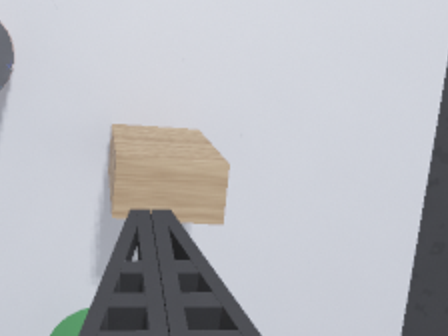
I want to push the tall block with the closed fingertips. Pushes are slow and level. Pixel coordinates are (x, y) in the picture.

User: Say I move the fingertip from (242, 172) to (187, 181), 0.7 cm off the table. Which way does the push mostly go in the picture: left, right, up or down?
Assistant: left

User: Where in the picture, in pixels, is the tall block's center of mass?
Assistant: (160, 168)

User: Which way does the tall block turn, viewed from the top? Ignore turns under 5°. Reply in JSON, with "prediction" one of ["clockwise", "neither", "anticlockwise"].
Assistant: {"prediction": "clockwise"}
